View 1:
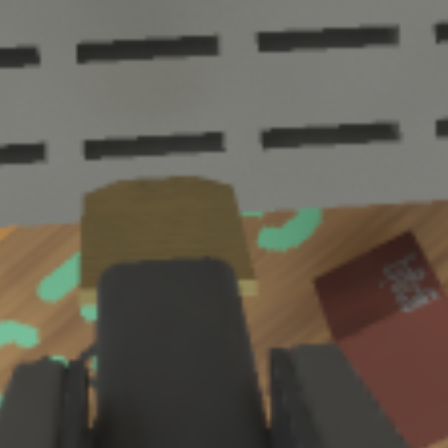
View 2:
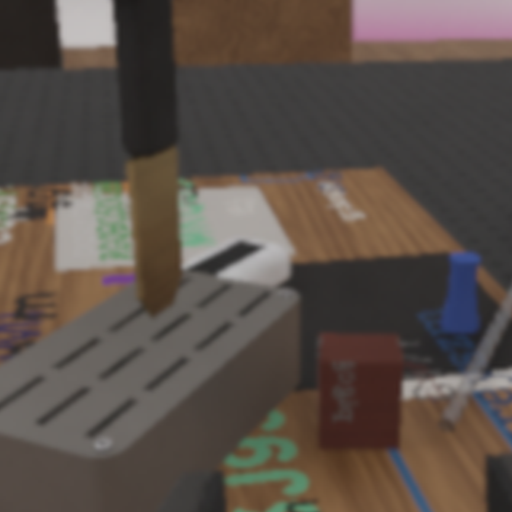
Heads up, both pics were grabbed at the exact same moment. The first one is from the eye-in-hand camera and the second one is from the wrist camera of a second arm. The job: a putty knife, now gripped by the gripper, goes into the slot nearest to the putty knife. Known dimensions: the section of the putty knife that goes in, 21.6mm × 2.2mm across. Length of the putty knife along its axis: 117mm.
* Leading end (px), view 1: x=156, y=181
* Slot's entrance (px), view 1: x=154, y=145
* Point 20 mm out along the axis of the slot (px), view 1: x=157, y=181
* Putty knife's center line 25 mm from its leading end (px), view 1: x=161, y=235
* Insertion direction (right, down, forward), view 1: [-0.01, -0.29, 0.96]
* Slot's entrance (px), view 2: x=167, y=373
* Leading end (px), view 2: x=162, y=310
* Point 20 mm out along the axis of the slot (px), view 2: x=163, y=312
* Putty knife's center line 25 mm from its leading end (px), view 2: x=156, y=229
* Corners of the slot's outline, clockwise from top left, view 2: x=141, y=388, x=182, y=356, x=191, y=358, x=151, y=391
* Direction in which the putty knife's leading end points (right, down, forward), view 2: [-0.02, 0.89, 0.45]
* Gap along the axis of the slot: 21 mm
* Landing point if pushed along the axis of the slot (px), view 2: x=166, y=373
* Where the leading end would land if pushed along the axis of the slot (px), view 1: x=153, y=144
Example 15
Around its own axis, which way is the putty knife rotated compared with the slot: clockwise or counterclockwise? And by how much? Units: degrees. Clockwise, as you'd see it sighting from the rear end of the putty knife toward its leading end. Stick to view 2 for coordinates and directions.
0°
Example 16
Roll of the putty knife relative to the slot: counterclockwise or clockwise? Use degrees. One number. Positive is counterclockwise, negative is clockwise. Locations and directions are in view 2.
0
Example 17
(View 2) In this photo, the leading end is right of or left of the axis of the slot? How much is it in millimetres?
0 mm
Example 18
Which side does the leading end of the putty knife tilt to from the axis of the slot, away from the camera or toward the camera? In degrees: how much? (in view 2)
0°
